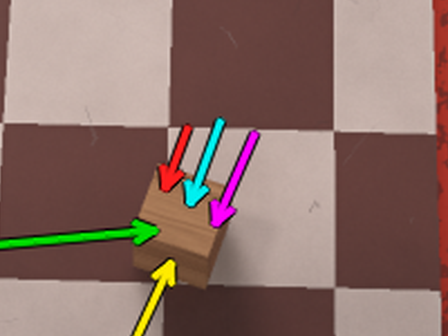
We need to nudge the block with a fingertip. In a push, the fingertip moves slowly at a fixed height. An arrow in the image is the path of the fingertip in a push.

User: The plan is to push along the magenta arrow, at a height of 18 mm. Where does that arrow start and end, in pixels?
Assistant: From [254, 134] to [215, 223]

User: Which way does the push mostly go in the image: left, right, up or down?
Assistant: down

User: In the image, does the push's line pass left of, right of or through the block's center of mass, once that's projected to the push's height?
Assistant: Right of it

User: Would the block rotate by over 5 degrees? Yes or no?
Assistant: Yes
